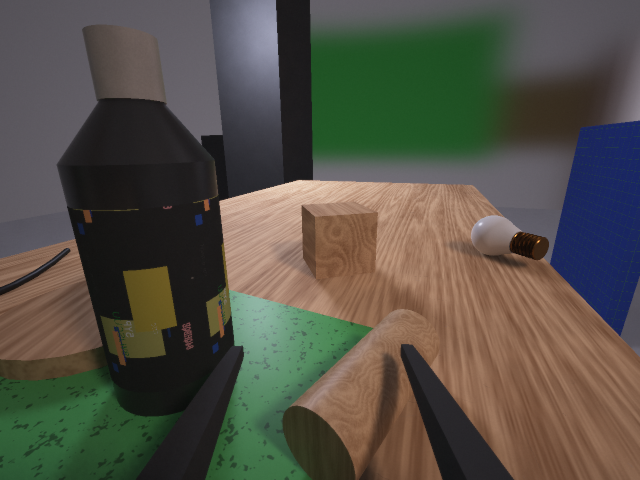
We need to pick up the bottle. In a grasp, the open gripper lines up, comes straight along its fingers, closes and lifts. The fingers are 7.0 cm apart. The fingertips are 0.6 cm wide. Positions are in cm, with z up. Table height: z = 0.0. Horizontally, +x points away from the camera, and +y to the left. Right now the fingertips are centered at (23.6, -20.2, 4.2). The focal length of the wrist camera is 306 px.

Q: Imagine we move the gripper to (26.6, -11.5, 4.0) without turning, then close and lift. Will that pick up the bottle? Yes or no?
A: Yes

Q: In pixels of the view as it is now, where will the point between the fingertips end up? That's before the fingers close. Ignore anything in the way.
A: (162, 319)

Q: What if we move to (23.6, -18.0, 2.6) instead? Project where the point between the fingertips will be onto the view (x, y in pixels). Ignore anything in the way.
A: (276, 379)

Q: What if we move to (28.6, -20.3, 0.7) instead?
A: (323, 346)
